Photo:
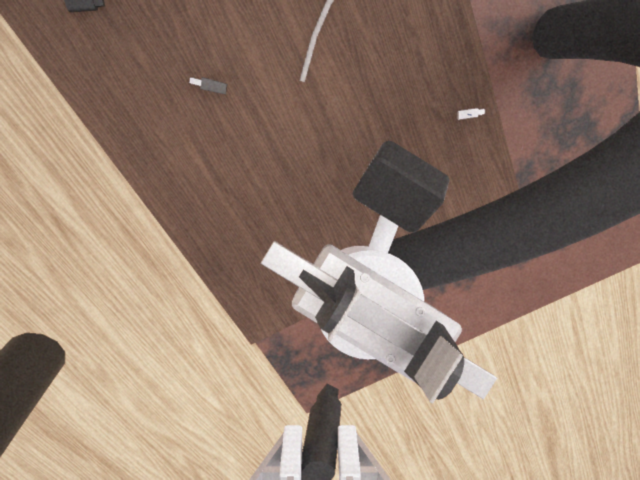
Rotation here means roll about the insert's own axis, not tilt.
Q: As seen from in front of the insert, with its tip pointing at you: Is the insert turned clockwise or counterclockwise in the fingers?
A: counterclockwise
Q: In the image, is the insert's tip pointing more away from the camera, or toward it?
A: away
